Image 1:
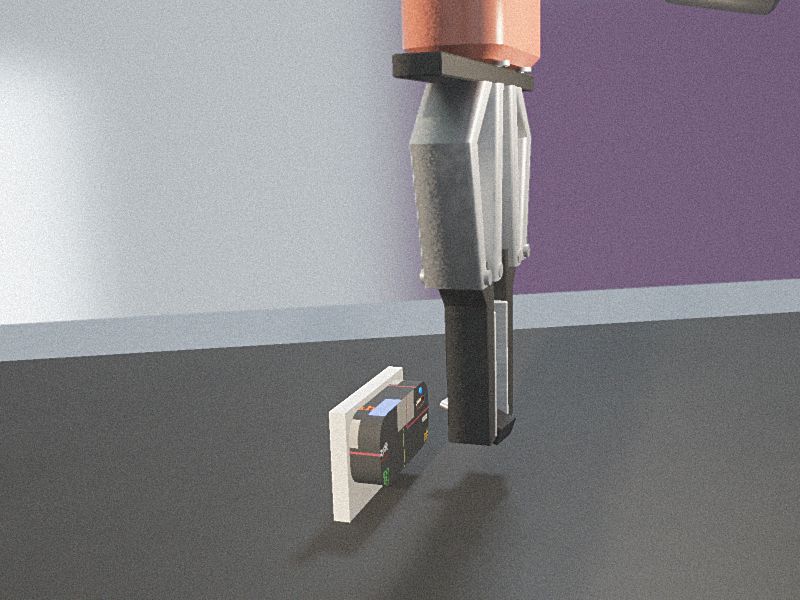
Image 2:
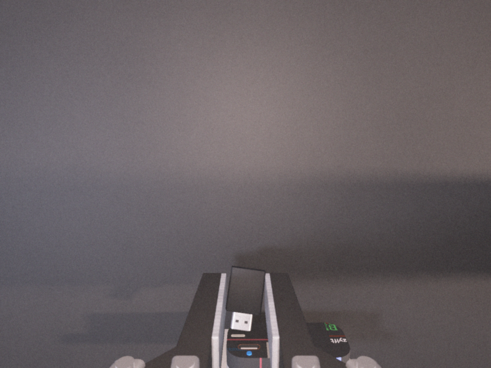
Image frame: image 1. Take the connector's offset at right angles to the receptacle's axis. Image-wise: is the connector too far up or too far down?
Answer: Too far up
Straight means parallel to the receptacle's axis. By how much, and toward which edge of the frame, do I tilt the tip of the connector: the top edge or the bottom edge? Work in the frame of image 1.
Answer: 20° toward the bottom edge
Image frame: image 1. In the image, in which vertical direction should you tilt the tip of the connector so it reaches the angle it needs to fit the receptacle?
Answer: Down
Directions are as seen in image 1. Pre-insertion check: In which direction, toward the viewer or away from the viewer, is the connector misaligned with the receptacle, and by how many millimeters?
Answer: Away from the viewer, 3.5 mm
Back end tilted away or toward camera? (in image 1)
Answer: toward
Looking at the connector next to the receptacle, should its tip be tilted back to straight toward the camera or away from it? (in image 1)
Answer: Its tip should be tilted back toward the camera.
